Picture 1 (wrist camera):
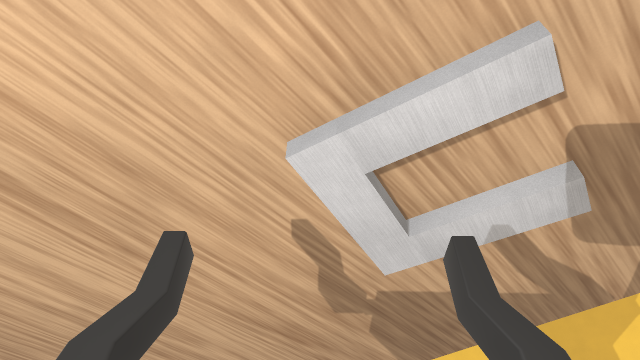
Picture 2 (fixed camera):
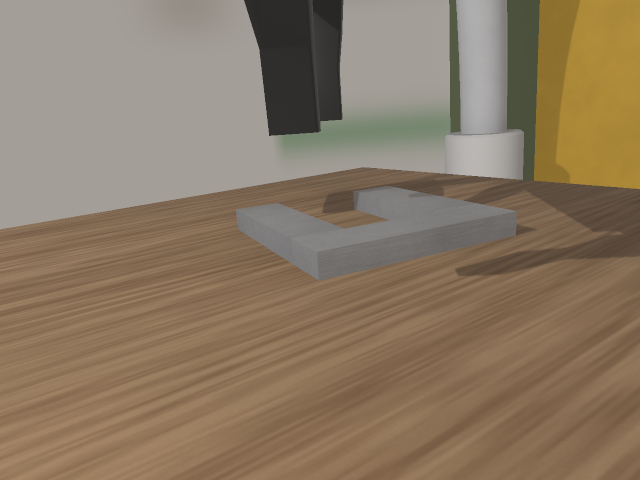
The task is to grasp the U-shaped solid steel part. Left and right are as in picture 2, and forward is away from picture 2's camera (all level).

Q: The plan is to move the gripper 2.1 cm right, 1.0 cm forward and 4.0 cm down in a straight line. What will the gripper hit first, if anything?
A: Nothing
